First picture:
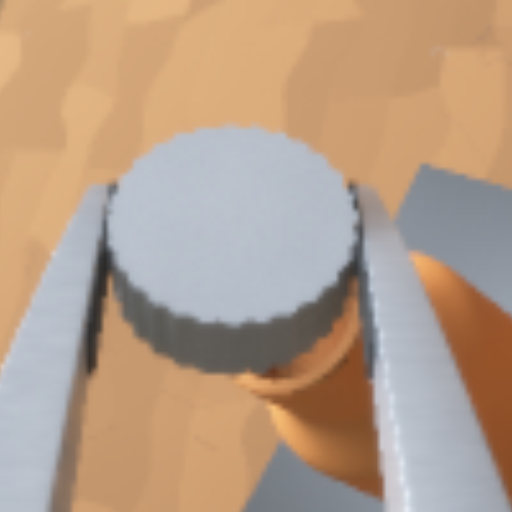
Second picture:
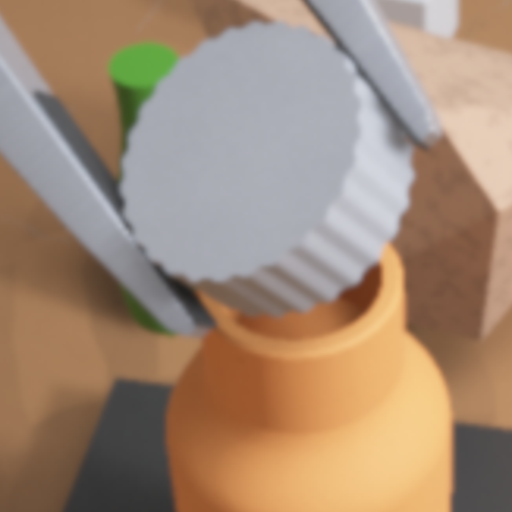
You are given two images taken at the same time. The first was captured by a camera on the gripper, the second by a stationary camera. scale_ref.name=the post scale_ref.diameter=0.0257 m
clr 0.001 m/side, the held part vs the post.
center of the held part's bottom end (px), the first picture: x=231, y=274
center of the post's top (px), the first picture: x=288, y=310
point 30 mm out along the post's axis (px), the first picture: x=164, y=230
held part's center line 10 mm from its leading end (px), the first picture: x=232, y=231
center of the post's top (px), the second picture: x=298, y=277
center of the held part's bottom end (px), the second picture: x=292, y=189
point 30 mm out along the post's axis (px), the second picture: x=285, y=87
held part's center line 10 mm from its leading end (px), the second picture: x=249, y=156
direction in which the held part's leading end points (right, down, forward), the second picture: [0.46, 0.40, 0.79]
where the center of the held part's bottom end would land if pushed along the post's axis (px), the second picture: x=298, y=277
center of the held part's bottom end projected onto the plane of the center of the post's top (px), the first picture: x=288, y=310
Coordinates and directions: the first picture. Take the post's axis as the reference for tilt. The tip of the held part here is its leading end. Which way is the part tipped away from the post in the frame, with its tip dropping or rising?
dropping
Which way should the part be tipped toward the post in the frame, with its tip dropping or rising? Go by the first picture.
rising
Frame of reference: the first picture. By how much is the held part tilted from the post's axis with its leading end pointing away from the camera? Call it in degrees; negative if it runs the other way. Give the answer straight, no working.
21
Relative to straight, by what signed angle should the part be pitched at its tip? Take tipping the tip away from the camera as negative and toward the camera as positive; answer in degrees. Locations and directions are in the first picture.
+21°
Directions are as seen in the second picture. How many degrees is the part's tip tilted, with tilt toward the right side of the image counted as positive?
28°
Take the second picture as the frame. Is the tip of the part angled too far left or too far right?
Too far right
